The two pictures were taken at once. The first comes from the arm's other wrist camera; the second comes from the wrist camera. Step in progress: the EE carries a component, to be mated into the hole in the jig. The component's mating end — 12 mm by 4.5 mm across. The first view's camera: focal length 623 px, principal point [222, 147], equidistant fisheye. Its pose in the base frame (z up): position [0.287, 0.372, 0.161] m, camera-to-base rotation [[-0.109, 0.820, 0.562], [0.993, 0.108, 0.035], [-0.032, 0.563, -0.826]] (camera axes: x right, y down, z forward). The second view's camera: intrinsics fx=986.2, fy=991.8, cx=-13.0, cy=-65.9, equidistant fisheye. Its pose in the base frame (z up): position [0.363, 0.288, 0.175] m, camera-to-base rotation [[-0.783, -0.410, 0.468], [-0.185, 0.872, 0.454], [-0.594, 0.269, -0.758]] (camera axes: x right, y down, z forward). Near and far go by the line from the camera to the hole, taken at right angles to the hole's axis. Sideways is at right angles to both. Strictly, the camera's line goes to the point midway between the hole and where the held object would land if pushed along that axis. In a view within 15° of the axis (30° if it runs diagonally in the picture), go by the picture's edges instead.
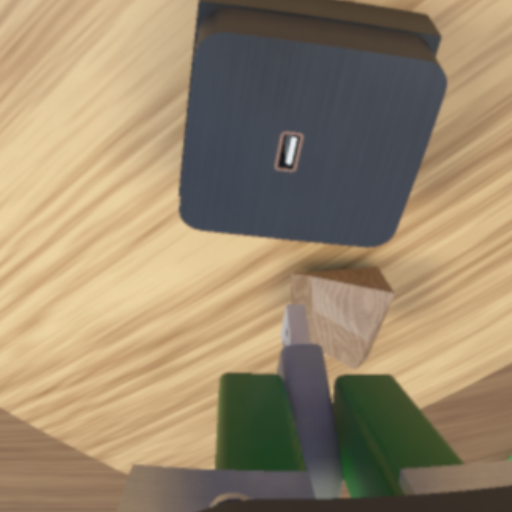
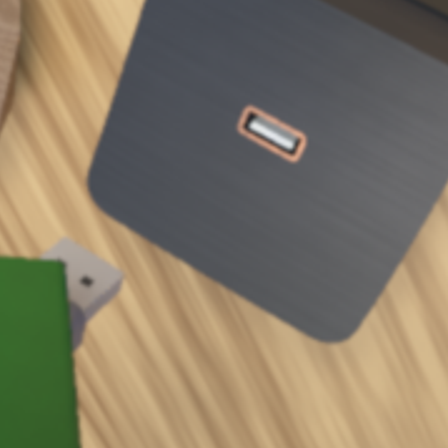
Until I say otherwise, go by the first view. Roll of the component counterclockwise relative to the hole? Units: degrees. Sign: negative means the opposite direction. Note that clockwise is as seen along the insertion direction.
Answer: +5

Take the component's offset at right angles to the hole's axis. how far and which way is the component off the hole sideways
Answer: 2.5 mm left

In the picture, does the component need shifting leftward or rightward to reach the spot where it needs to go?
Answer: It needs shifting rightward.

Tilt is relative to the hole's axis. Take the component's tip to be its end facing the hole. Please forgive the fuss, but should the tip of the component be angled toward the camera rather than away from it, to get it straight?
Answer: No

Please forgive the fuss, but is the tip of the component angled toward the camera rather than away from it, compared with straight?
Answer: Yes

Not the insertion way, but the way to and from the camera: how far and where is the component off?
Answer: 7.5 mm too far from the camera

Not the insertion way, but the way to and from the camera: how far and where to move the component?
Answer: 7.5 mm closer to the camera

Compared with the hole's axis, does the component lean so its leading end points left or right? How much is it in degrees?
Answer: Left, 4°

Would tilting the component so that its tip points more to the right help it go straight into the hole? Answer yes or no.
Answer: yes
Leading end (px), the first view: [292, 319]
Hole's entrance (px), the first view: [288, 152]
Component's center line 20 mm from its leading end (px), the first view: [302, 391]
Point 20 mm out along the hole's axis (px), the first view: [292, 193]
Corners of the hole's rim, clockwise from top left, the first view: [283, 133], [301, 135], [293, 169], [276, 167]
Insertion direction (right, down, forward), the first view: [0.03, -0.56, 0.83]
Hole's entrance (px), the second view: [271, 133]
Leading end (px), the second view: [92, 263]
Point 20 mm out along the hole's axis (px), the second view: [232, 180]
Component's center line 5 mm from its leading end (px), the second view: [73, 280]
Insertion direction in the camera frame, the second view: [0.59, -0.27, 0.76]
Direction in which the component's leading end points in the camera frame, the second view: [0.66, -0.31, 0.69]
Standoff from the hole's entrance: 58.2 mm
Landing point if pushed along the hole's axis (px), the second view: [239, 113]
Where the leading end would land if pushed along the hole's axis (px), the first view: [282, 172]
